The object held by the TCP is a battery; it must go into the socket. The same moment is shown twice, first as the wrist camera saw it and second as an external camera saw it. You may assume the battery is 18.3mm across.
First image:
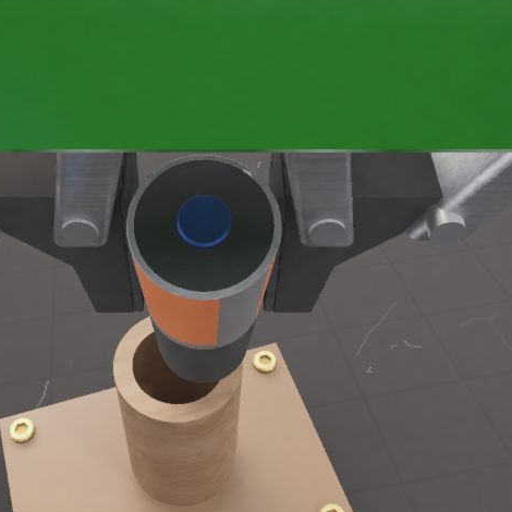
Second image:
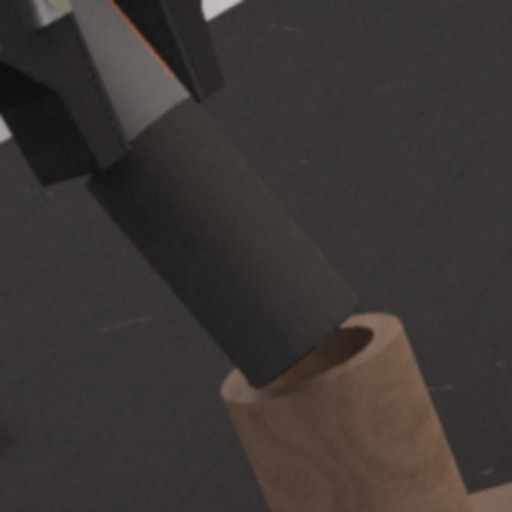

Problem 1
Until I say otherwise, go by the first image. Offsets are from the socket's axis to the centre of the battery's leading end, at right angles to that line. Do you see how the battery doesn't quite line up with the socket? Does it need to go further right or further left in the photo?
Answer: It needs to go further left.
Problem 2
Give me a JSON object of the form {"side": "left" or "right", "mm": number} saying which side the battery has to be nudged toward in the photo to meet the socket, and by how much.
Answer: {"side": "left", "mm": 5.3}
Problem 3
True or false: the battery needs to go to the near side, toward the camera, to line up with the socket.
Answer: True
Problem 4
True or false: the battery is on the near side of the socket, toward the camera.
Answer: False
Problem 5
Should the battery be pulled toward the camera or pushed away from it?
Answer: pulled
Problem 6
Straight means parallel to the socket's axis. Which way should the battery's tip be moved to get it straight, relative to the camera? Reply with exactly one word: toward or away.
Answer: toward
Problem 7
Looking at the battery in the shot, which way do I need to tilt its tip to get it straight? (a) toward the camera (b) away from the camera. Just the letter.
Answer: a
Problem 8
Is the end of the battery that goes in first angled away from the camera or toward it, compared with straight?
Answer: away
